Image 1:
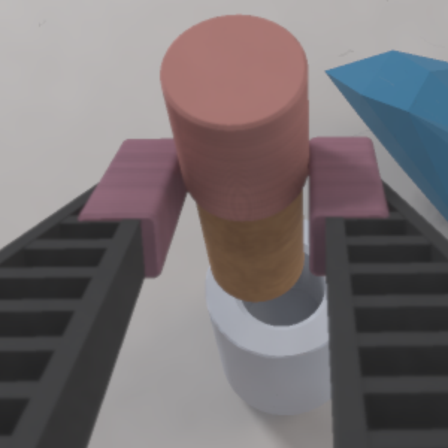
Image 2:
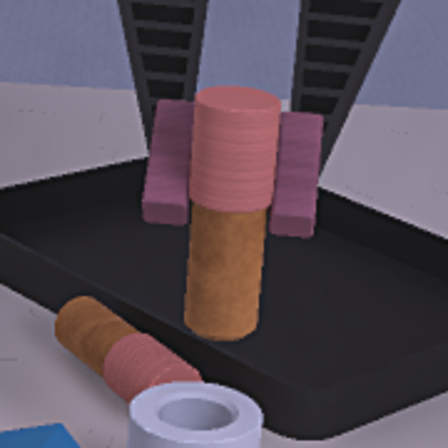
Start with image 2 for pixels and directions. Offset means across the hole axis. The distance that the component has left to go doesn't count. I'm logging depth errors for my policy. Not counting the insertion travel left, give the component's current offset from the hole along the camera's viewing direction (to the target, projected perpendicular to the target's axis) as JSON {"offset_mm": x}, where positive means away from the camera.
{"offset_mm": 5.0}
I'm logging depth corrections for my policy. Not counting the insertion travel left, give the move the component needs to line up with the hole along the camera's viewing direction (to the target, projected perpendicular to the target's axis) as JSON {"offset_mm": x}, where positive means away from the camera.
{"offset_mm": -5.0}
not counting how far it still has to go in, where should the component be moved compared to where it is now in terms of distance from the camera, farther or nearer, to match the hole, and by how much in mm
nearer, 5.0 mm
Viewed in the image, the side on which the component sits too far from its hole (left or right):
Right
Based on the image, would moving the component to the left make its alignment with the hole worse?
No
